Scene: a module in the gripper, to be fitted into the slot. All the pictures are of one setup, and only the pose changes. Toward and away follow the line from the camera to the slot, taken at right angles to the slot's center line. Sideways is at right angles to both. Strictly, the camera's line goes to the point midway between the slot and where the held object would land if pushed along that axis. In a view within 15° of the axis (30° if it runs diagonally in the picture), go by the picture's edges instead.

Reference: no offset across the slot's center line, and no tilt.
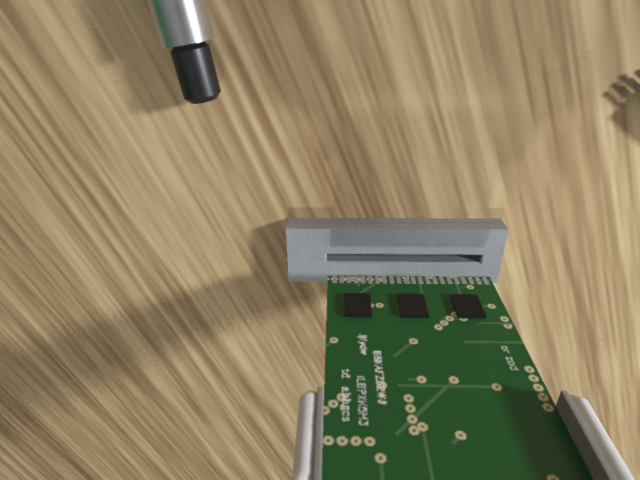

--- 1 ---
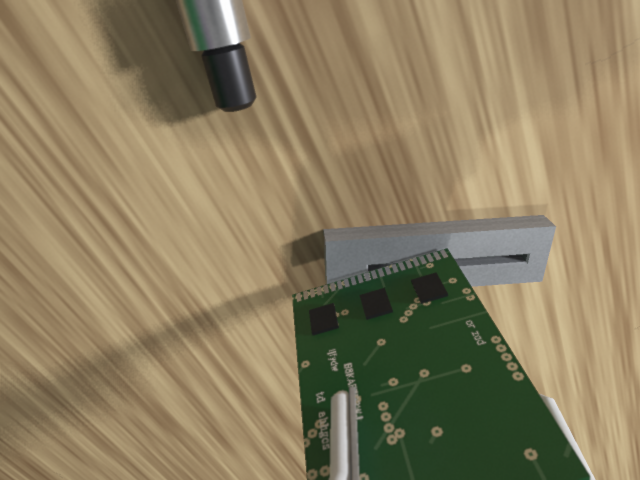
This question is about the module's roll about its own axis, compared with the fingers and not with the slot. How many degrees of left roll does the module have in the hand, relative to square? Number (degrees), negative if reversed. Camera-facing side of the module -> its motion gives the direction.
15.7

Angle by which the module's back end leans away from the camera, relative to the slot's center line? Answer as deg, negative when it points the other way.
2.6
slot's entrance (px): (448, 264)
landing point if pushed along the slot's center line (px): (368, 269)

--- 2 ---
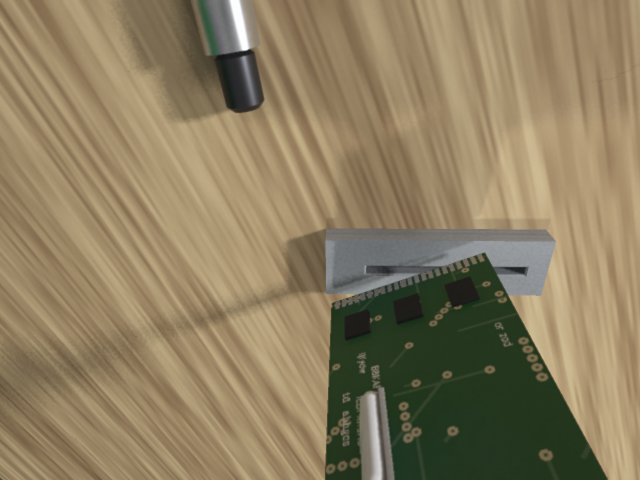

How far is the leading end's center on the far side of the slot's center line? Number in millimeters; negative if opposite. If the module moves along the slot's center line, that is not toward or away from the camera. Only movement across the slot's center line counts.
-4

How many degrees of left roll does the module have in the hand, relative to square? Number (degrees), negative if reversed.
23.1

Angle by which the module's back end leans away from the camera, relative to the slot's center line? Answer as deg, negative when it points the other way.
-1.2
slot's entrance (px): (445, 271)
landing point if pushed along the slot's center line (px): (403, 270)

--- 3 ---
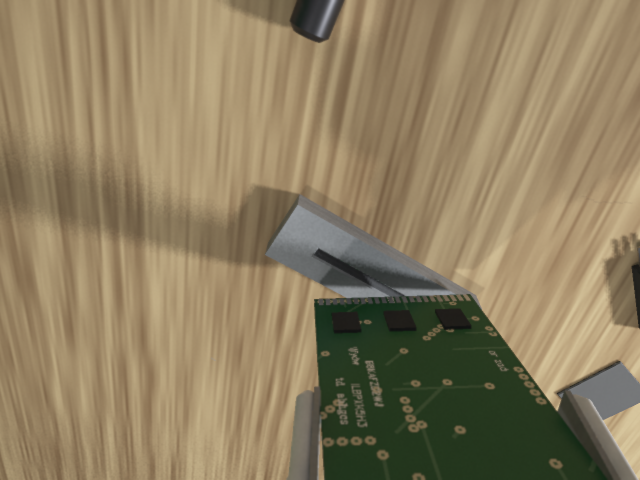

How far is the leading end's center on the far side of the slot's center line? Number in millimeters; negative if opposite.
1

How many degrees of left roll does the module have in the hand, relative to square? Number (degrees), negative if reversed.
0.3

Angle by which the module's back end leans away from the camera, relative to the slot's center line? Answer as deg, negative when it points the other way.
-7.9
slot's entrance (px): (382, 288)
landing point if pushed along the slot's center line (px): (390, 290)

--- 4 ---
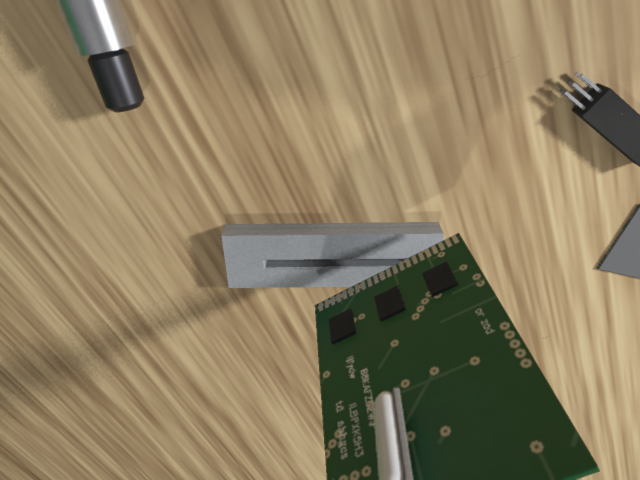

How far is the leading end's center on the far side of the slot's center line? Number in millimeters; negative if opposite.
-1

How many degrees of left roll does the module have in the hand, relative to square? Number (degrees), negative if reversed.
30.4

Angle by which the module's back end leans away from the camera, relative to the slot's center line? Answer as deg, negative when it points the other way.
2.2
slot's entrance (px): (341, 263)
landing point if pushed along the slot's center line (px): (381, 254)

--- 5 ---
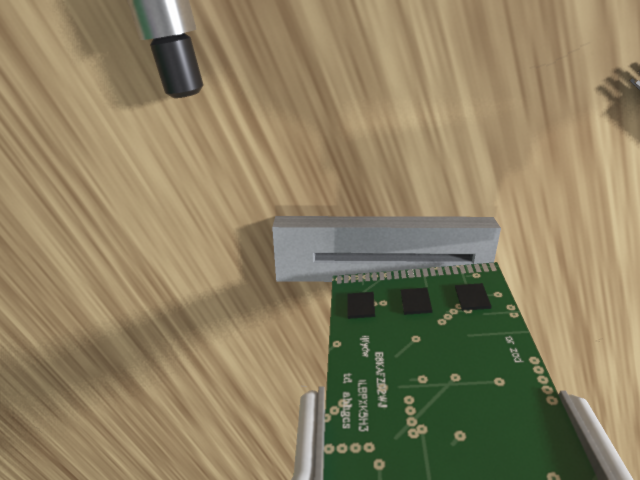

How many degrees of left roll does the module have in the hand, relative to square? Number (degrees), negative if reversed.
7.5

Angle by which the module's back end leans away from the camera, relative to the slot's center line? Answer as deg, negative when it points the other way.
2.6
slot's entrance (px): (393, 258)
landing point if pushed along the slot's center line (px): (409, 257)
